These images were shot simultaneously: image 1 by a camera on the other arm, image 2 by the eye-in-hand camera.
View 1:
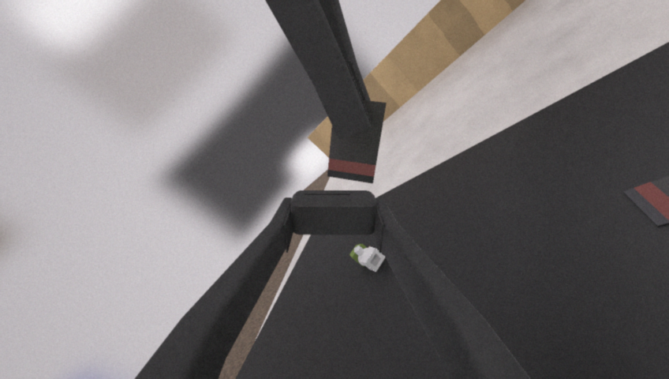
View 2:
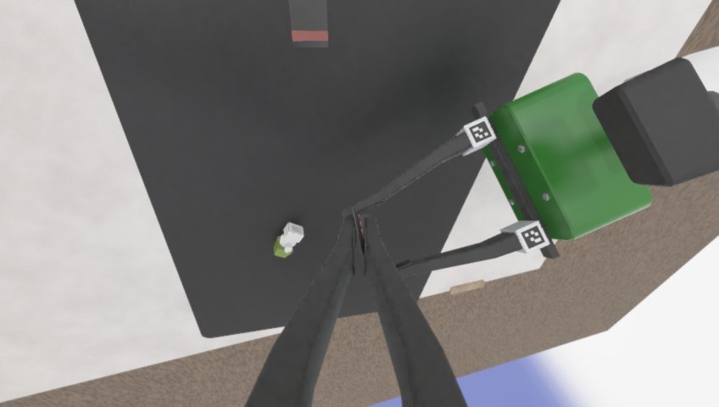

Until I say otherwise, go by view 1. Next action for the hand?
Swing the grasped piece's tail end 5.1° left and 2.8° toward the camera, pivoting on its tip. Twist it 11.4° counterclockwise, as seen from its tail end. Move the grasped piece 1.20 cm left. Then slide it straight in.
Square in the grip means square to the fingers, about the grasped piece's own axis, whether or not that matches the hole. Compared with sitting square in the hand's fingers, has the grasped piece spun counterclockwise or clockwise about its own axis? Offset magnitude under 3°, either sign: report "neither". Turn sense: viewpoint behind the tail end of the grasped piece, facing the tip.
counterclockwise
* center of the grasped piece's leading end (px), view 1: (349, 179)
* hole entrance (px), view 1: (327, 194)
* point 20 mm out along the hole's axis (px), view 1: (327, 159)
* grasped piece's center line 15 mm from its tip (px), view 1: (353, 152)
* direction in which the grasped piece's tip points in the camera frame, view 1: [-0.09, 0.92, 0.39]
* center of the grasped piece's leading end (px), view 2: (363, 234)
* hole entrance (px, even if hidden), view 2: (370, 250)
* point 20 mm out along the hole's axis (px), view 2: (371, 253)
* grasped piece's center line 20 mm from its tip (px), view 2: (360, 233)
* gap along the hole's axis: 0.85 cm
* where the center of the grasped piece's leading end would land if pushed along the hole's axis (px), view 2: (362, 234)
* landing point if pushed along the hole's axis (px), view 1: (349, 194)
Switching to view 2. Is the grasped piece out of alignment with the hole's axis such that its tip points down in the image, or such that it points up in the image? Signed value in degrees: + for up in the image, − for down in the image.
-3.6
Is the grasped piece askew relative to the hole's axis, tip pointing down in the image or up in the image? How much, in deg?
3.6° down
